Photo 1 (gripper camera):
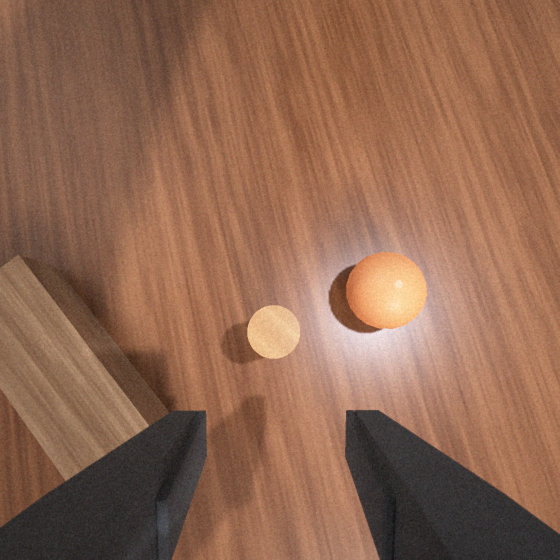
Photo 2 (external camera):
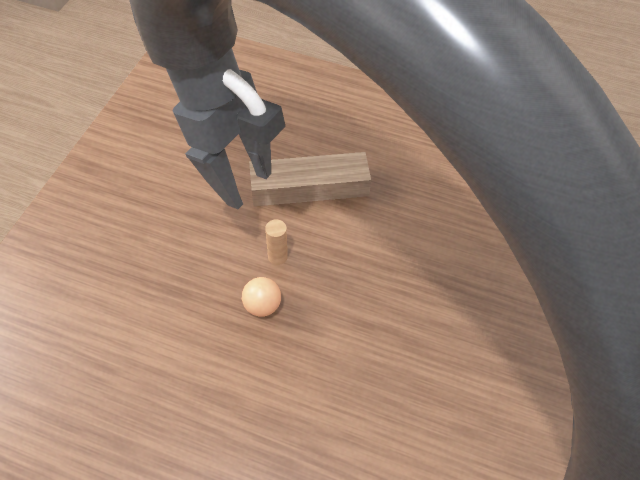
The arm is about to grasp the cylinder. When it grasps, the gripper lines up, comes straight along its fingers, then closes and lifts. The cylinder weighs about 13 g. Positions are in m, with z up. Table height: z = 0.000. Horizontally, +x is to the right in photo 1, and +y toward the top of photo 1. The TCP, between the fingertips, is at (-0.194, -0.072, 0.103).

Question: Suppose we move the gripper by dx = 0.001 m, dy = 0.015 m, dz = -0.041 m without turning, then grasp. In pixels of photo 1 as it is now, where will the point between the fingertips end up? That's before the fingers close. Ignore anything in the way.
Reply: (278, 366)

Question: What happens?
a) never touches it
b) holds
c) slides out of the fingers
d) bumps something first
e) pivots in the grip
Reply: a
